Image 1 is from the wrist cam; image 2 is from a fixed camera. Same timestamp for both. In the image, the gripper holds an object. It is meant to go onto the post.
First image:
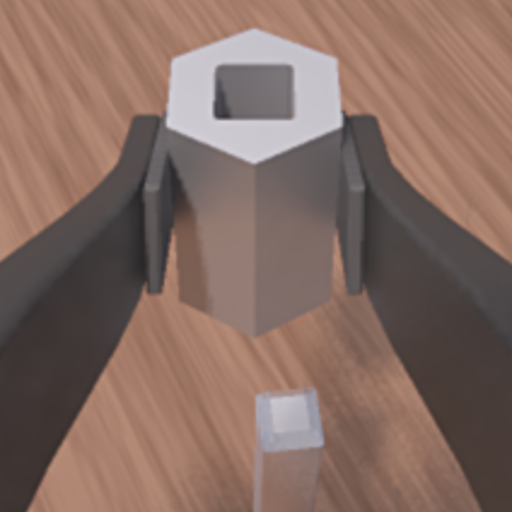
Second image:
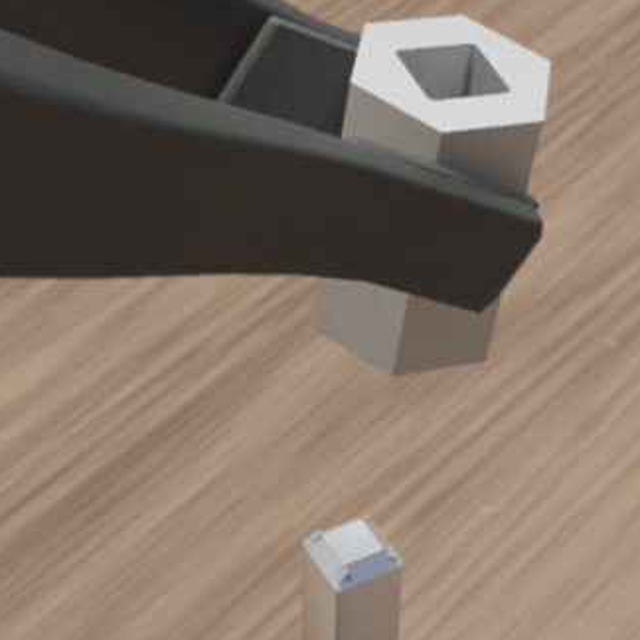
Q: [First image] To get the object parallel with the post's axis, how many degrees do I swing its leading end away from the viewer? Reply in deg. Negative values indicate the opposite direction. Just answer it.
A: 8

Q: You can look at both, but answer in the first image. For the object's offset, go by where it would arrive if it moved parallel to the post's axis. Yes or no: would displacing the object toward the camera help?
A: Yes

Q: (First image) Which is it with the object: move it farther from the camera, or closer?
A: Move it closer to the camera, 8 mm.

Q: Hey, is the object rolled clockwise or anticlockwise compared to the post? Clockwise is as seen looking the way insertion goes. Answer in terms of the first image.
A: clockwise

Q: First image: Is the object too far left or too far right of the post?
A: left

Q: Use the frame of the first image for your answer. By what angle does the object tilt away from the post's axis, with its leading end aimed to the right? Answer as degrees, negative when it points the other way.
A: 1
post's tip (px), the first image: (290, 413)
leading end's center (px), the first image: (255, 267)
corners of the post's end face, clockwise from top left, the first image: (262, 392), (311, 387), (318, 435), (268, 441)
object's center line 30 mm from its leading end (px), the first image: (254, 114)
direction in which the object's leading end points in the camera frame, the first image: [0.00, 0.79, 0.62]
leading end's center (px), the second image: (403, 314)
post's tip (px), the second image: (353, 542)
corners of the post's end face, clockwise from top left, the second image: (310, 532), (365, 510), (396, 551), (340, 574)
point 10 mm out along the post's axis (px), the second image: (355, 486)
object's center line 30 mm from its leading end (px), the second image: (446, 101)
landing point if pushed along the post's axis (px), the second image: (393, 492)
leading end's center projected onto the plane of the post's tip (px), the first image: (253, 365)

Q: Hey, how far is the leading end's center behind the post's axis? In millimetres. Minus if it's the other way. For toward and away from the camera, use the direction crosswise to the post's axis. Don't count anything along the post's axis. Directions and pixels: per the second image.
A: 8

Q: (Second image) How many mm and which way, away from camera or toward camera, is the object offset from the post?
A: 8 mm away from the camera.

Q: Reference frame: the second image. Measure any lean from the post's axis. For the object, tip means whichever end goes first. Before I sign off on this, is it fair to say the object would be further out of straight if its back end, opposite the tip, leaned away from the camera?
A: Yes

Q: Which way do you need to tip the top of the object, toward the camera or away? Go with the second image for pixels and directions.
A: toward
